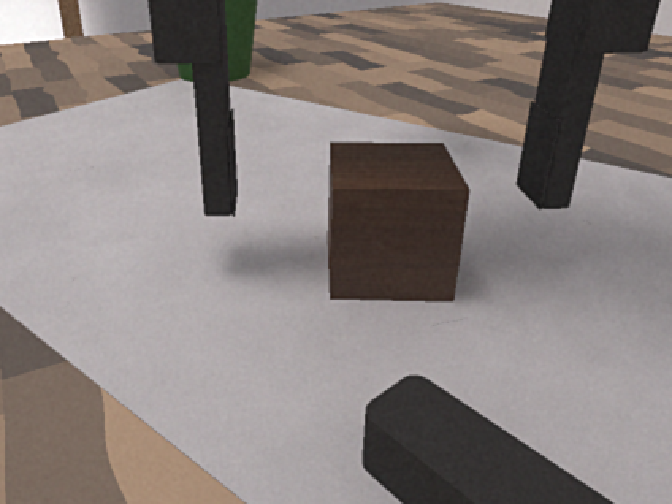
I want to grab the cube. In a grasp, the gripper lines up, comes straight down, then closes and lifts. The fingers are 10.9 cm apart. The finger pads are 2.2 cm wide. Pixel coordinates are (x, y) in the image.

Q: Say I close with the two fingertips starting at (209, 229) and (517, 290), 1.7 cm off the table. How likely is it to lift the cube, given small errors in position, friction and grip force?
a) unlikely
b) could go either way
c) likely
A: b
